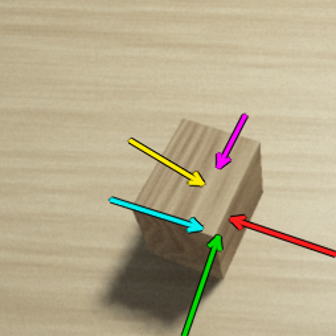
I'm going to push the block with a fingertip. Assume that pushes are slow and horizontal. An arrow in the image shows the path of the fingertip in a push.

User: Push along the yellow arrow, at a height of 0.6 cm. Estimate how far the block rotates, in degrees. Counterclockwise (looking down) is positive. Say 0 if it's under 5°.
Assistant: -42
